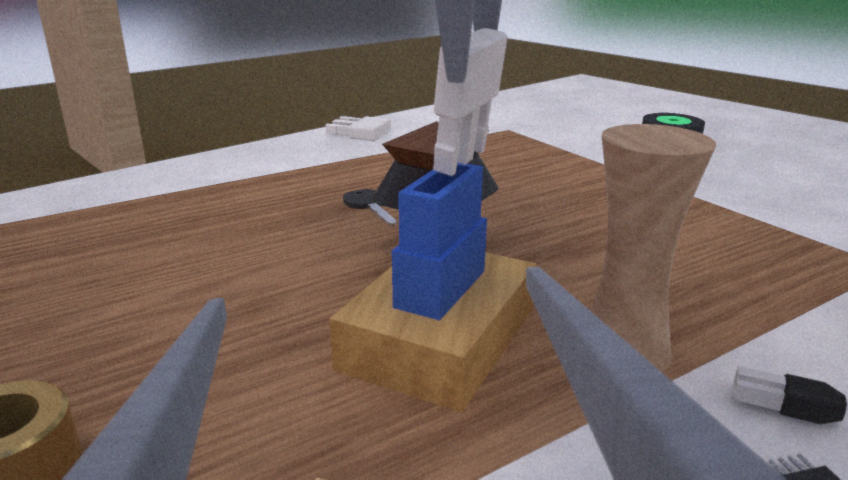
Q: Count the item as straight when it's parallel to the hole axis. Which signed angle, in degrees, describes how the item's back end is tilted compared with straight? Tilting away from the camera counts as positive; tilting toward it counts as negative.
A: -6.1°

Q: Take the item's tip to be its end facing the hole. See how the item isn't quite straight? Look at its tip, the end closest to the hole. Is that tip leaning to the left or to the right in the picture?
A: Left

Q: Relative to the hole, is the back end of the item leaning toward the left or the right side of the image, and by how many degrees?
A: Toward the right side, 5.3 degrees

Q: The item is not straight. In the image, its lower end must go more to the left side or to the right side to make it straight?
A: right

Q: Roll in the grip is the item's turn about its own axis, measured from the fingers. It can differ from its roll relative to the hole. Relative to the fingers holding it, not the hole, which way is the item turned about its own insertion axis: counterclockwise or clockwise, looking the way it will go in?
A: Clockwise

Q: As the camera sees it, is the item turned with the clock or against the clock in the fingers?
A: with

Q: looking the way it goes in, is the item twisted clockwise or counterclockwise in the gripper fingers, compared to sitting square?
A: clockwise

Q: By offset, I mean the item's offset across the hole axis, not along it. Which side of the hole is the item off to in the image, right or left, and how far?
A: Right, 6.0 mm

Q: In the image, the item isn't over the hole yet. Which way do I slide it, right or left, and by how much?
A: Left, 6.0 mm

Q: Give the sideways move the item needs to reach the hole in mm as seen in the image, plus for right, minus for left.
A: -6.0 mm

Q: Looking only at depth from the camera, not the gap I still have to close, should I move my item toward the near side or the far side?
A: Toward the near side.

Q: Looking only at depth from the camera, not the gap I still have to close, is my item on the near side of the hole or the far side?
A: It's on the far side.
